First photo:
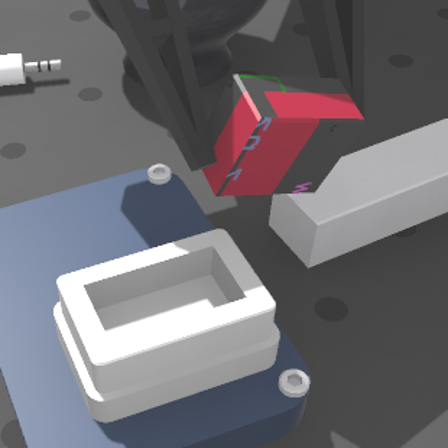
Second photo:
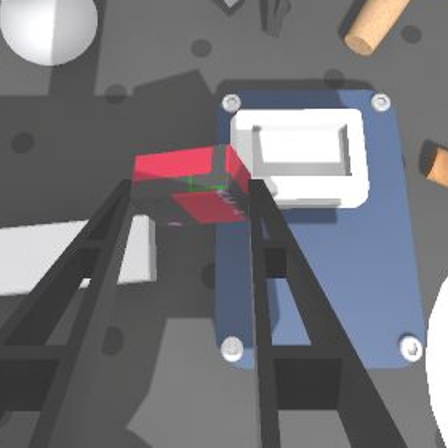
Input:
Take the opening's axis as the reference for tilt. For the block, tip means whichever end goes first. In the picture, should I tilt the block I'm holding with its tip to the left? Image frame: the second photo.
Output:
Yes
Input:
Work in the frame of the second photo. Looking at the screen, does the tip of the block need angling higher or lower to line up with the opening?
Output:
Higher
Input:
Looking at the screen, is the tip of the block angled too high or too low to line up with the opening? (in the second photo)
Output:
Too low
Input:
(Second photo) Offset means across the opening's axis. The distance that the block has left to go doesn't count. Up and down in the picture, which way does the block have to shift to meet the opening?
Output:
Up
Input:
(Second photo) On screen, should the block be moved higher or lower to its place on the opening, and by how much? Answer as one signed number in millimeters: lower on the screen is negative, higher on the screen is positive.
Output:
+18.0 mm
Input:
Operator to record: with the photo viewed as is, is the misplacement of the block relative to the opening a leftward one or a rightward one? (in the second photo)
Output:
Leftward
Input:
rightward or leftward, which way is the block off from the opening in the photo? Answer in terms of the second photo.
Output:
leftward
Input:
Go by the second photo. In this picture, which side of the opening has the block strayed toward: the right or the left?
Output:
It has strayed toward the left.
